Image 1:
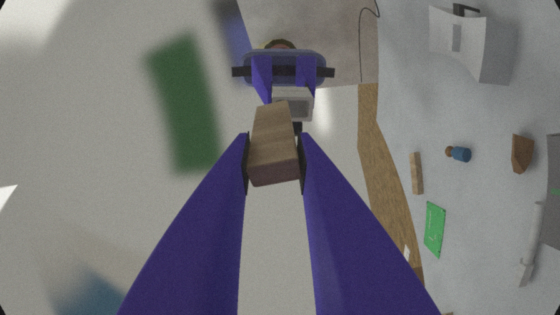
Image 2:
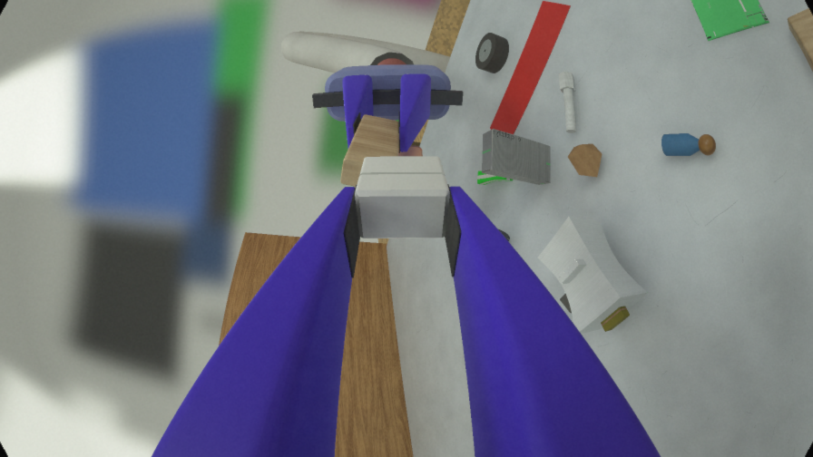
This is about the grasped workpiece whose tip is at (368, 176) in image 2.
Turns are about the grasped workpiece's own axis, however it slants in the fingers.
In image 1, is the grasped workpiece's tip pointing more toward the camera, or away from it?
away
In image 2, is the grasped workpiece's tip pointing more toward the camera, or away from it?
toward
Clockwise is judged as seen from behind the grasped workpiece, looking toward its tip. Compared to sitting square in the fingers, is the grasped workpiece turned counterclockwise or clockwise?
counterclockwise
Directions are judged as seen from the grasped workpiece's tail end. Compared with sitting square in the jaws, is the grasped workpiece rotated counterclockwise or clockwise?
counterclockwise
